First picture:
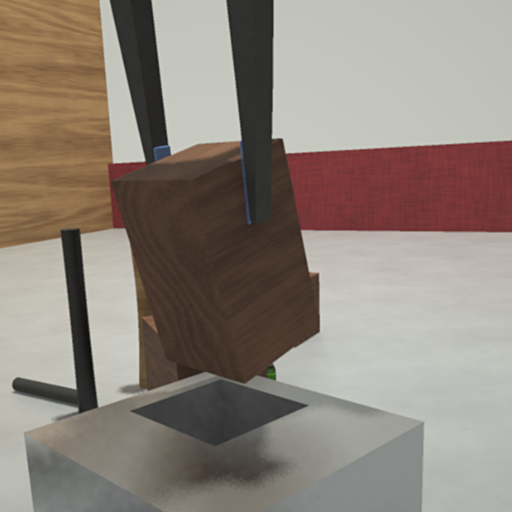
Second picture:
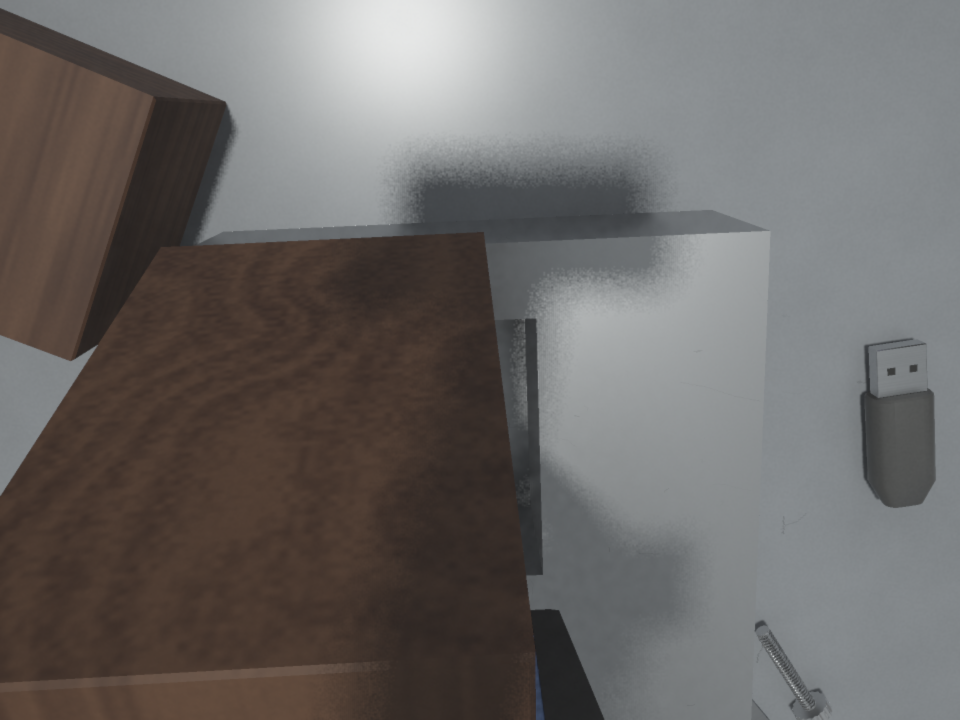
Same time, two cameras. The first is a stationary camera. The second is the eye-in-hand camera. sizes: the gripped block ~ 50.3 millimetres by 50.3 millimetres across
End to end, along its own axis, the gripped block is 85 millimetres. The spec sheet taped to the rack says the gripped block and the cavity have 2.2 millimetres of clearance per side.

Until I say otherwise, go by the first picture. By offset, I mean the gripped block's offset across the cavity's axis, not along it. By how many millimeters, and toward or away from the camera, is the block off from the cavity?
22.0 mm away from the camera.
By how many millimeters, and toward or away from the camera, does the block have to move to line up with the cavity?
22.0 mm toward the camera.
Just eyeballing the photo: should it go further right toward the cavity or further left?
It should go further left.
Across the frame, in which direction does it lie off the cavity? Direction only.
right
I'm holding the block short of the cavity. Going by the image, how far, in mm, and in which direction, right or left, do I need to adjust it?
11.7 mm, left
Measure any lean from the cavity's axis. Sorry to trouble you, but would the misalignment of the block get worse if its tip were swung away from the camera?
Yes
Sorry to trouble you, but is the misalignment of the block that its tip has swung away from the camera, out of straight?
Yes
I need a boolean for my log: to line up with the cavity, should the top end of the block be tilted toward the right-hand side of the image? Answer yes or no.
yes
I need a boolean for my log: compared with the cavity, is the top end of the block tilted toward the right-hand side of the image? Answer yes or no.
no
